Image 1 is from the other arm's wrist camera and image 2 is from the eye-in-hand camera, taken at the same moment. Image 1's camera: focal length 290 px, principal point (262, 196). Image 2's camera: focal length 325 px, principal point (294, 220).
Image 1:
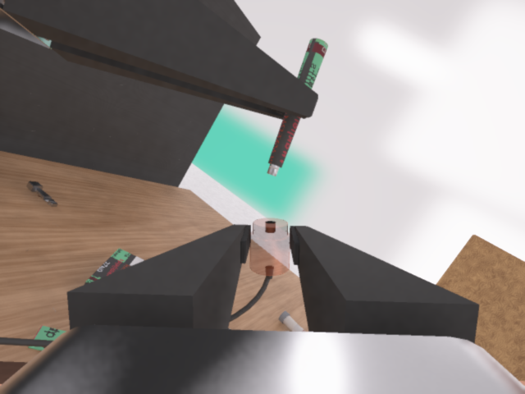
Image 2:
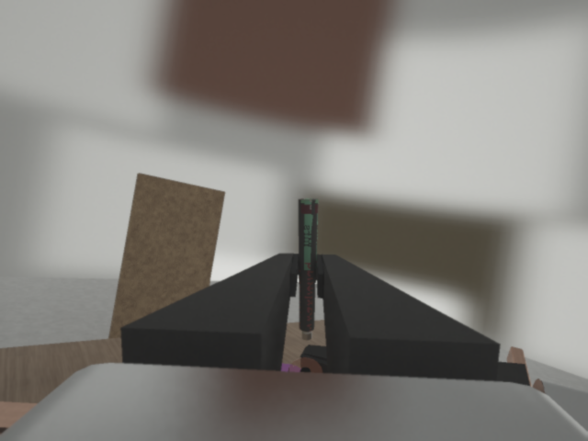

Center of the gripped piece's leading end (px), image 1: (271, 174)
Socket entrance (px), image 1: (270, 222)
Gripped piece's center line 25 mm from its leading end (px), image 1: (288, 126)
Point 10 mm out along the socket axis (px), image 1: (270, 203)
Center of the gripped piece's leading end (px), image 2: (306, 337)
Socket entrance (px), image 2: (305, 371)
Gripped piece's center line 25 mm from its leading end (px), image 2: (307, 287)
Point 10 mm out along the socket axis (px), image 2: (305, 358)
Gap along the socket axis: 24.3 mm
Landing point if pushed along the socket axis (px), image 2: (305, 371)
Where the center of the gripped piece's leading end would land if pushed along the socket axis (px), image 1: (270, 222)

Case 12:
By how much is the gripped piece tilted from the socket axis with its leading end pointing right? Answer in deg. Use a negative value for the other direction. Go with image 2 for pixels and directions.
1

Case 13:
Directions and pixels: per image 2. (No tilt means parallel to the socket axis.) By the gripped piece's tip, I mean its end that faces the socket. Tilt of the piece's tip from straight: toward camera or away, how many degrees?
Toward, 20°

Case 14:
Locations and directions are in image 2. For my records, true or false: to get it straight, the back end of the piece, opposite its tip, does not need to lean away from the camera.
True

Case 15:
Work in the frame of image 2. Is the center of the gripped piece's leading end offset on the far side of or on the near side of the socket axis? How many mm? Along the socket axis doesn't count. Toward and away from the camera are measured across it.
0.1 mm to the near side

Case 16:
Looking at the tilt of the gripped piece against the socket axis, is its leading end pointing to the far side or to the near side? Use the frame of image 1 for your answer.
Near side

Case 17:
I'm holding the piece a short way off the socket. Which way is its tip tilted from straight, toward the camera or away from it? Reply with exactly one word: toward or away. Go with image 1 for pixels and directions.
toward

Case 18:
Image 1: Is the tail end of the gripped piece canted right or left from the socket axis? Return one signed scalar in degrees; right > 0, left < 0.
19

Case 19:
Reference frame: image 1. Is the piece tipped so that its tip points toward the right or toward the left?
Its tip points toward the left.
